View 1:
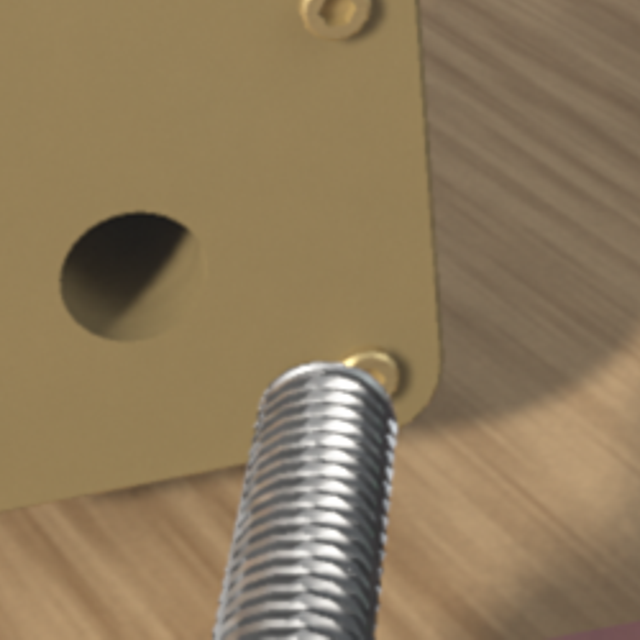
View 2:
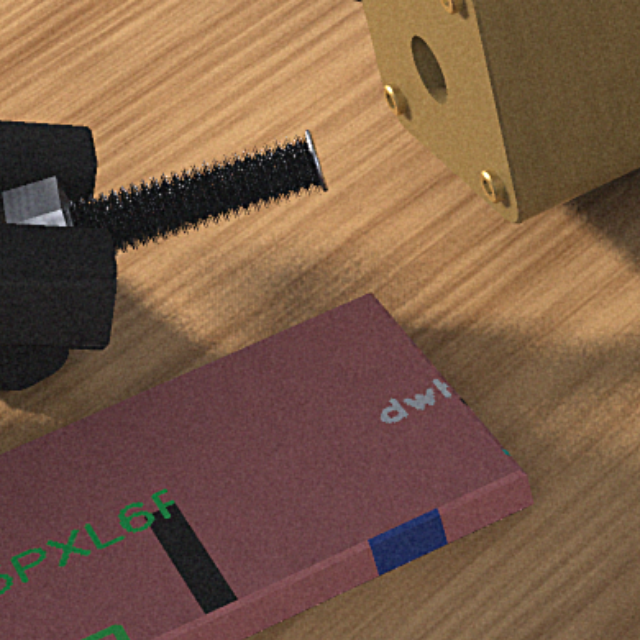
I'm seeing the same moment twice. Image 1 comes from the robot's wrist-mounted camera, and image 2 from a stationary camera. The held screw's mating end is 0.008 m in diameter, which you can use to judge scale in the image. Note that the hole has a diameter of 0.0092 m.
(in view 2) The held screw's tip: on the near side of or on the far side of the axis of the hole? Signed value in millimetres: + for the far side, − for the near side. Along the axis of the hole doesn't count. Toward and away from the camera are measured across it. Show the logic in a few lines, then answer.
View 2: tip at [319, 160], hole at [429, 70]
View 1: tip at [328, 417], hole at [134, 277]
Let g be the gap along the axis, d the offset away from view 2's camera, and s the offset downward in view 2
s ≈ 4.4 mm
In view 2 it looks 16.4 mm out along the axis: 0.95 g + 0.3 d = 16.4
In view 1 it looks 8.5 mm across the axis (right is positive): -0.9 d + 0.44 s = 8.5
Solving: g = 19.6 mm, d = -7.3 mm
Final answer: -7.3
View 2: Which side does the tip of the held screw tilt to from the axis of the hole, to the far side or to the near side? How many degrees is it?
15° to the near side
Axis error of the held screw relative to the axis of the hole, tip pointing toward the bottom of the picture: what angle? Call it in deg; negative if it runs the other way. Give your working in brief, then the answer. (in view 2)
Tip at [319, 160]
20 mm back along its center line: [159, 208]
If it were straight, that would be at [169, 227]
The difference has a component of 21.6 px toward the top of the picture
At about 8.56 px/mm, that's 21.6 / 8.56 = 2.5 mm
Its rear end leans asin(2.5 / 20) = 7° that way, so its tip points toward the bottom of the picture
Final answer: +7
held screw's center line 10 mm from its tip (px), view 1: [310, 530]
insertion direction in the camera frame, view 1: [-0.28, -0.36, 0.89]
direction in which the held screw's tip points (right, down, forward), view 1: [0.00, -0.41, 0.91]
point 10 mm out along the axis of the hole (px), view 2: [358, 102]
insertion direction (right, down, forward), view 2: [0.86, -0.44, 0.25]
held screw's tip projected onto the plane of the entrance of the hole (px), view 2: [460, 96]
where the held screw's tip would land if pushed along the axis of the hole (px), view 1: [268, 251]
